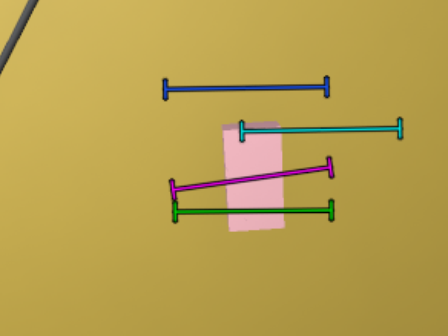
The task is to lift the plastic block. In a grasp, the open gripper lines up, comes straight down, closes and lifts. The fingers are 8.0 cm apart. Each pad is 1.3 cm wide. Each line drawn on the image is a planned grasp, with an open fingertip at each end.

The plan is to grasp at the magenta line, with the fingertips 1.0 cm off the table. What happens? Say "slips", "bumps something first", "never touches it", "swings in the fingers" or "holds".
holds
